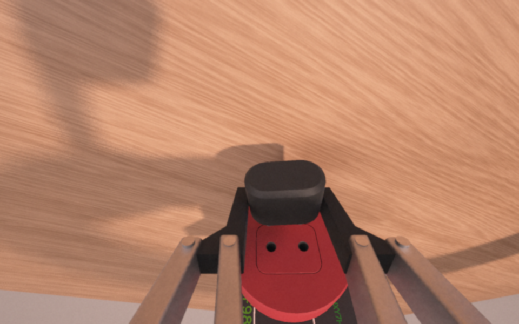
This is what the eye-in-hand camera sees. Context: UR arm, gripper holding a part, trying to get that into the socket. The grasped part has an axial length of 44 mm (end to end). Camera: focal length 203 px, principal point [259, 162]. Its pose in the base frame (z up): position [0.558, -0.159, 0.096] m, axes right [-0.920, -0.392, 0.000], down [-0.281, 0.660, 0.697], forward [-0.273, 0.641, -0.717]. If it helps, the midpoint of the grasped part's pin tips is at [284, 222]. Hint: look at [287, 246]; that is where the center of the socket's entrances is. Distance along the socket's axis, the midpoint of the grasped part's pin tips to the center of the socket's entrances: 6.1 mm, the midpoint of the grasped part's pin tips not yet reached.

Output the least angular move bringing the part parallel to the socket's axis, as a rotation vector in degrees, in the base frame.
[0, 0, -3]
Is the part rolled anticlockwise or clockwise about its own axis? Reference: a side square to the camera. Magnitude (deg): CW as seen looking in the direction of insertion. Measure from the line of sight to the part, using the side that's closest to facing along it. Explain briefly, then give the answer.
Across its leading end, its midline runs from [265, 223] to [303, 221]
Square to the camera, that would run from [265, 222] to [303, 223]
So it's rolled about 5° anticlockwise
=> anticlockwise, 5°
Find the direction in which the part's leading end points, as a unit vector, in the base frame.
[-0.47, 0.88, 0.00]
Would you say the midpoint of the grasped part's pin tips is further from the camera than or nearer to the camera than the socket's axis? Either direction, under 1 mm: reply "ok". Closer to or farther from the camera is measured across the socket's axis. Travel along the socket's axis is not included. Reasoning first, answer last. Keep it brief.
Leading end at [284, 222], socket at [287, 246]
Gap along the axis ≈ 6.1 mm
Pushed straight in, it lands at [283, 227]
Its miss has a component of 18.1 px further from the camera
Scale that way ≈ 1.55 px/mm
Offset = 18.1 / 1.55 = 11.7 mm
=> further
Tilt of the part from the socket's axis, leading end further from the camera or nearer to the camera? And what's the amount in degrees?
further, 1°
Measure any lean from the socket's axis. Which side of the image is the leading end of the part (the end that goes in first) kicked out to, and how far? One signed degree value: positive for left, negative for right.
-3°
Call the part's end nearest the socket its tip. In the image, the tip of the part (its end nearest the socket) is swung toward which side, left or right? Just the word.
right
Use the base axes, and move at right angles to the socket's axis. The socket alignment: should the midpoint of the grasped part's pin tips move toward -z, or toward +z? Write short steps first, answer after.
Move to the right ≈ 3.3 mm, along [-0.89, -0.41, 0.20]
Move further from the camera ≈ -11.7 mm, along [-0.18, -0.09, -0.98]
z: 3.3 × 0.2 + -11.7 × -0.98 = 12.1 mm
=> +z
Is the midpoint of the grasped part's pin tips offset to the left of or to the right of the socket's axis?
left
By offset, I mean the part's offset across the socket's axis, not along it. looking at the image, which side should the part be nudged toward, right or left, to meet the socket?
right
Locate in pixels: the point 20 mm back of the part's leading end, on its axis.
[284, 204]
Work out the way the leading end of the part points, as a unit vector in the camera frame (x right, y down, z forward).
[0.09, 0.71, 0.70]
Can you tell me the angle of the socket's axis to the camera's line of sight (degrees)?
24°
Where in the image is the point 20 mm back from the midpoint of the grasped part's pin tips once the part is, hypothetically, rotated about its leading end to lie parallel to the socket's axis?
[286, 204]
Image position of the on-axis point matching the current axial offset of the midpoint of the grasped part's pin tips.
[287, 242]
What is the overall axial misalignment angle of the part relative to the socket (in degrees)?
3°
